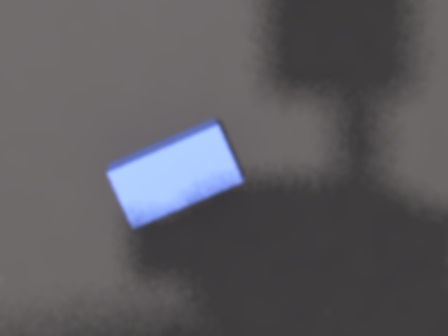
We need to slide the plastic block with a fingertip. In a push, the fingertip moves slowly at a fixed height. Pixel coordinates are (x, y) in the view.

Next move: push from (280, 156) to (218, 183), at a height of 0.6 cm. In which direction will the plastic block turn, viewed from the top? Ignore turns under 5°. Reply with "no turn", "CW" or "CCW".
CW
